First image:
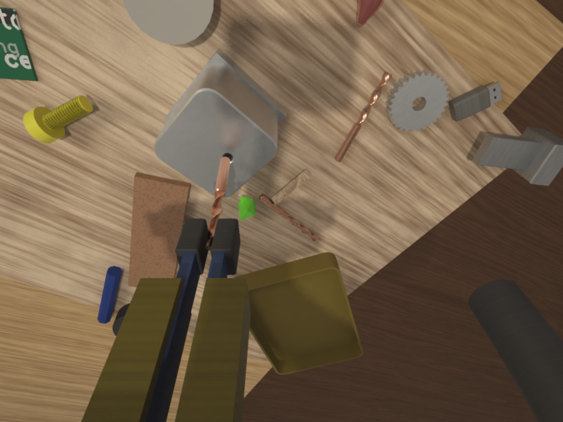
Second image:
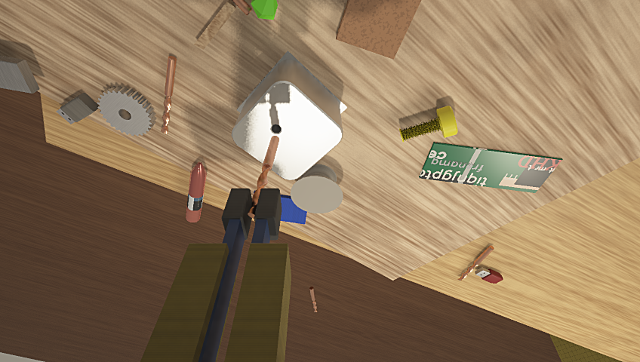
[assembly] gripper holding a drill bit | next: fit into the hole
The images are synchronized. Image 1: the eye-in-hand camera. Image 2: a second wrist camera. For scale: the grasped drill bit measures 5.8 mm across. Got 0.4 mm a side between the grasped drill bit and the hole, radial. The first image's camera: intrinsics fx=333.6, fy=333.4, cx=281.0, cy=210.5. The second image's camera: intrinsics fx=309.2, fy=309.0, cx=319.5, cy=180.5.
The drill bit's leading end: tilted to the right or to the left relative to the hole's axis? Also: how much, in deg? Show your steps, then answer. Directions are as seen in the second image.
Leading end at [275, 138]
50 mm back along its center line: [261, 186]
If it were straight, that would be at [264, 185]
The difference has a component of 3.1 px to the left
At about 1.89 px/mm, that's 3.1 / 1.89 = 1.6 mm
Its rear end leans asin(1.6 / 50) = 2° that way, so its leading end points to the right
Answer: right, 2 degrees

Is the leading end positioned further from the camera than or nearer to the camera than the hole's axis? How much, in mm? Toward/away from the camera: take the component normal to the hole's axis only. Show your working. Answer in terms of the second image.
The second image: leading end at [275, 138], hole at [276, 129]
The first image: leading end at [225, 160], hole at [227, 158]
Let g be the gap along the axis, d the offset away from the second image's camera, and s the offset to the right in the second image
s ≈ 0.9 mm
In the second image it looks 6.2 mm out along the axis: 0.49 g + 0.87 d = 6.2
In the first image it looks 1.6 mm out along the axis: 0.55 g - 0.84 d + 0.01 s = 1.6
Solving: g = 7.4 mm, d = 3.0 mm
Answer: further, 3.0 mm

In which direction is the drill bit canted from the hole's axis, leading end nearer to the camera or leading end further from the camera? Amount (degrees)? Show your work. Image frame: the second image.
If it were straight, the drill bit would be seen about 31° from end-on
It's seen about 32° from end-on
Its rear end leans 32 - 31 = 1° further from the camera, so its leading end points nearer to the camera
Answer: nearer, 1 degree
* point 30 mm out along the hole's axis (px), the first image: [221, 186]
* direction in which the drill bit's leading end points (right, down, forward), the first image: [-0.03, -0.65, 0.76]
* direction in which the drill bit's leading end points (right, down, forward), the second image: [0.03, -0.61, 0.79]
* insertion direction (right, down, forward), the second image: [0.00, -0.61, 0.79]
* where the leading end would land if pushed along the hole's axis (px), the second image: [276, 133]
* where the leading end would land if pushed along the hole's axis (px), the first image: [227, 154]
